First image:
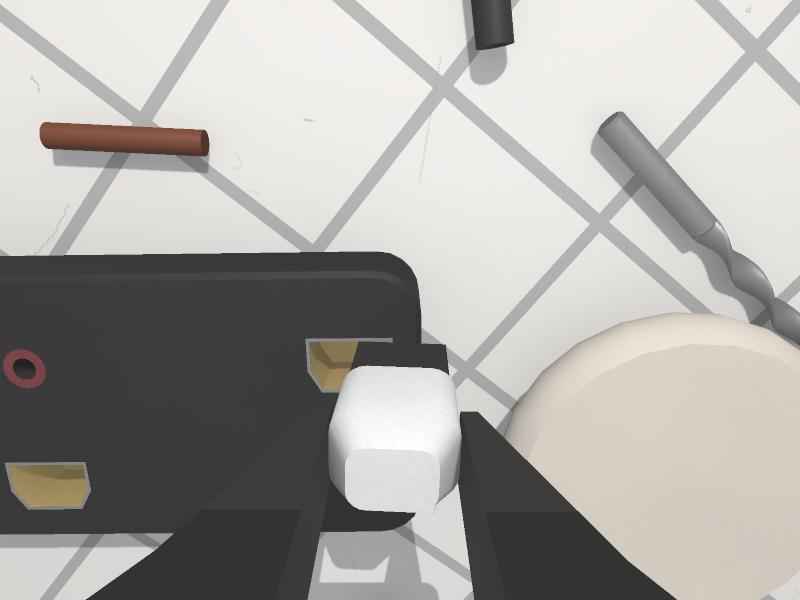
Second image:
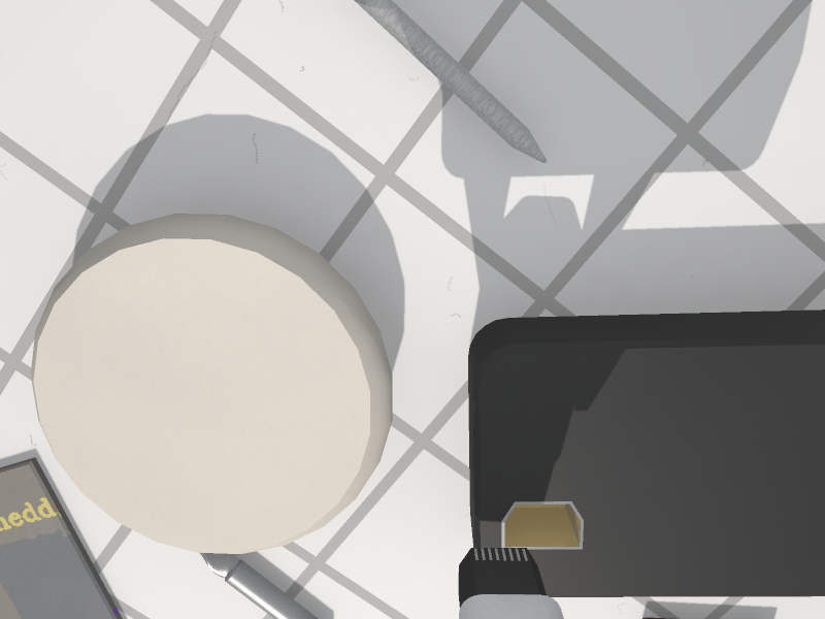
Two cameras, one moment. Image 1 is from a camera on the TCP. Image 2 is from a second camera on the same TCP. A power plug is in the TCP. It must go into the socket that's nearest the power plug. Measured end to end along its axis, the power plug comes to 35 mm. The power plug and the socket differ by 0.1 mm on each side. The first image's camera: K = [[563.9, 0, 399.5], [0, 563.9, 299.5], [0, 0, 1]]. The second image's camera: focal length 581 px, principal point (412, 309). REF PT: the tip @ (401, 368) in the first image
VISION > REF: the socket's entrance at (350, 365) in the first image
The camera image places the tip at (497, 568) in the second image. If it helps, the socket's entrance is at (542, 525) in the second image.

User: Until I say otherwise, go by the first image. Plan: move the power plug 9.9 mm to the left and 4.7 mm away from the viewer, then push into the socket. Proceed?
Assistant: No. Roll the power plug 2.2° anticlockwise, as seen from its rear end. Then make that move, and guide it straight in.
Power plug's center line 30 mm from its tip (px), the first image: (393, 458)
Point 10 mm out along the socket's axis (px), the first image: (345, 386)
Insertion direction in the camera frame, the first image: [0.01, -0.28, 0.96]
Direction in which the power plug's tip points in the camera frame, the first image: [0.04, -0.29, 0.96]
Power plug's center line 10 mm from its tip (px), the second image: (505, 605)
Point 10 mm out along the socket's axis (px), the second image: (551, 556)
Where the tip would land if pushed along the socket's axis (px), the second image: (493, 539)
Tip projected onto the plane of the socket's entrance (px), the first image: (401, 349)
